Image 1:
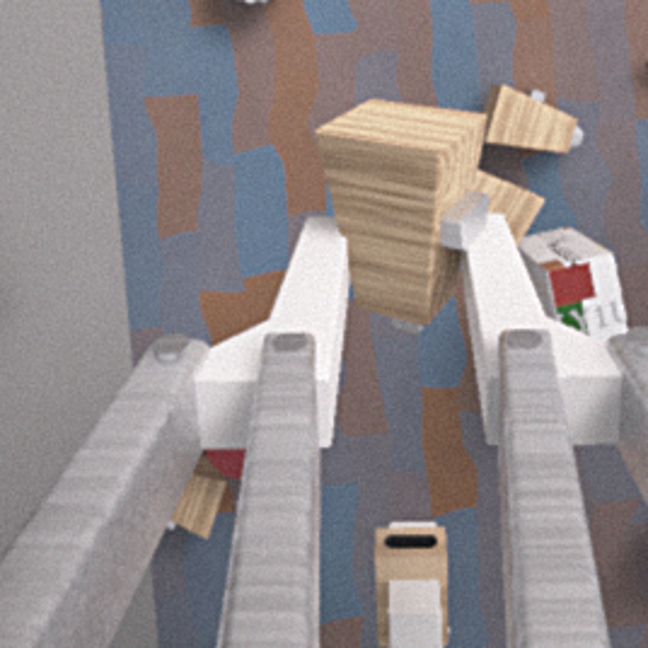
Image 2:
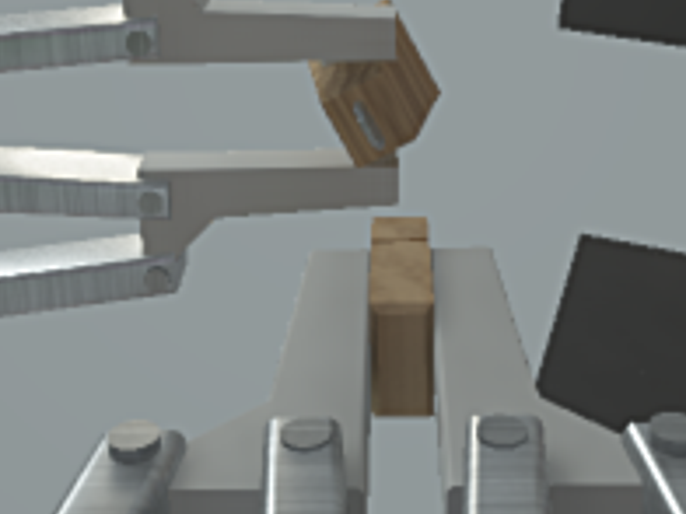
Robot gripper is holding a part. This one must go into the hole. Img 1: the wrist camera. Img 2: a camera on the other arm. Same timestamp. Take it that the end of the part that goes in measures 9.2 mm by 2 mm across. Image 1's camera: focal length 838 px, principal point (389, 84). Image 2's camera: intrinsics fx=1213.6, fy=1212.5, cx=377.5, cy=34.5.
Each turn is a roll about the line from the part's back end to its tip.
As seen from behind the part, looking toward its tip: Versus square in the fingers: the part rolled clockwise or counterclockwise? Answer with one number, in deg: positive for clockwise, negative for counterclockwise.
+27
